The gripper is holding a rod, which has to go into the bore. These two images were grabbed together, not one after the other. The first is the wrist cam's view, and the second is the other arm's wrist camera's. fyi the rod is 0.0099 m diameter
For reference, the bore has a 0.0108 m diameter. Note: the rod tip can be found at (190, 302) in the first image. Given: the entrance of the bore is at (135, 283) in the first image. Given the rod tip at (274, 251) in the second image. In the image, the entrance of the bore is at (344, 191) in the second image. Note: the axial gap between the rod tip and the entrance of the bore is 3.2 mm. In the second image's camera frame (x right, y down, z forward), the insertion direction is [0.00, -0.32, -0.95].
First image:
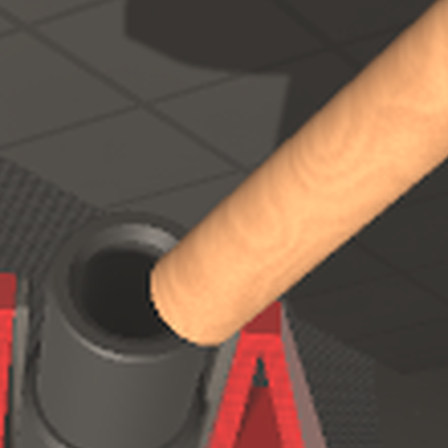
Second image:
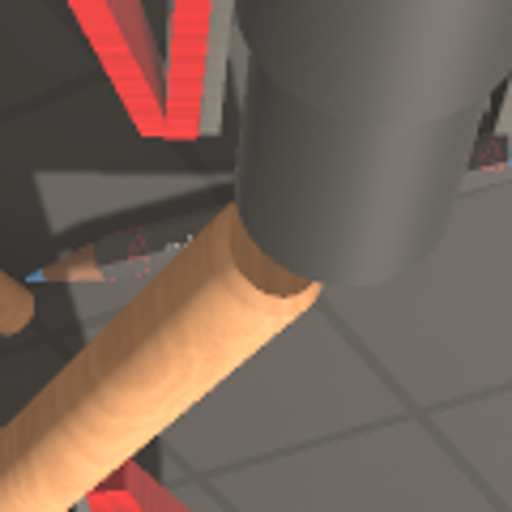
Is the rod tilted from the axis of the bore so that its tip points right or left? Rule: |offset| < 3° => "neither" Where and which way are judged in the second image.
right
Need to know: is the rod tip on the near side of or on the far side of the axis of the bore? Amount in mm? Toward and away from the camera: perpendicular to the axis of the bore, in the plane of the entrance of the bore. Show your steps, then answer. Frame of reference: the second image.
The second image: tip at (274, 251), bore at (344, 191)
The first image: tip at (190, 302), bore at (135, 283)
Let g be the gap along the axis, d the offset away from the second image's camera, and s the offset to the right in the second image
s ≈ -4.4 mm
In the second image it looks 5.3 mm out along the axis: 0.54 g - 0.84 d - 0.02 s = 5.3
In the first image it looks -0.7 mm out along the axis: 0.49 g + 0.83 d - 0.26 s = -0.7
Solving: g = 3.2 mm, d = -4.1 mm
So: near side, 4.1 mm
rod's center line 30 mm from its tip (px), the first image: (371, 143)
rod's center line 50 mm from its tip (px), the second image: (28, 475)
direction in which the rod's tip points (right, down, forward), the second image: [0.40, -0.24, -0.89]
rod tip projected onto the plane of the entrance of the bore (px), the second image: (277, 228)
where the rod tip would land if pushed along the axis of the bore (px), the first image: (186, 318)
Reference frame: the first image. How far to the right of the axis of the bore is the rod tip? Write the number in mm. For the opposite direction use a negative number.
5.5
